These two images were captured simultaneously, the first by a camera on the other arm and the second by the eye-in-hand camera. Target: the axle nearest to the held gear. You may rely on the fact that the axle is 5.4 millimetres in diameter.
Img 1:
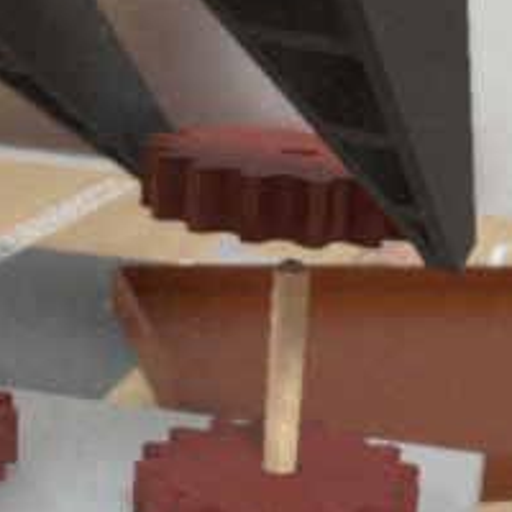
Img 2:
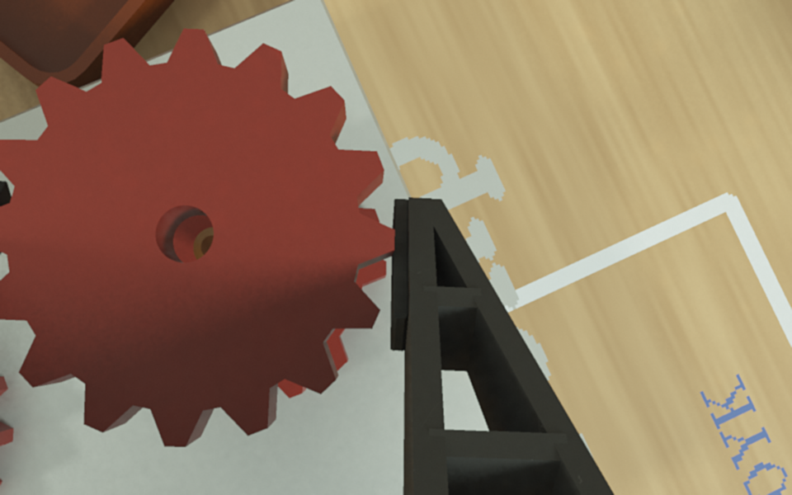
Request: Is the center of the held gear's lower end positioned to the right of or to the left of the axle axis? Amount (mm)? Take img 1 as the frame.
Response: Left, 0.2 mm
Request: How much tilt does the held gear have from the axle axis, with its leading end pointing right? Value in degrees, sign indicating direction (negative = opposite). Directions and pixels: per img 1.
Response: 0
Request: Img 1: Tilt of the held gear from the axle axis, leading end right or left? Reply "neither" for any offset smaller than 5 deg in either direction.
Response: neither
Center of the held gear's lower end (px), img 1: (294, 212)
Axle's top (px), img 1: (292, 261)
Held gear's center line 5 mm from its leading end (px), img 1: (296, 180)
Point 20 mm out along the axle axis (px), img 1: (300, 132)
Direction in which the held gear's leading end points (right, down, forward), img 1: [-0.09, 0.94, 0.33]
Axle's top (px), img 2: (212, 246)
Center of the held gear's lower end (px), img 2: (199, 241)
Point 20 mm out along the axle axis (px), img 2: (181, 231)
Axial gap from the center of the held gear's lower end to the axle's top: 7.7 mm
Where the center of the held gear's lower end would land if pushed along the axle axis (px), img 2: (210, 246)
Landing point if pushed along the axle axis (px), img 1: (291, 261)
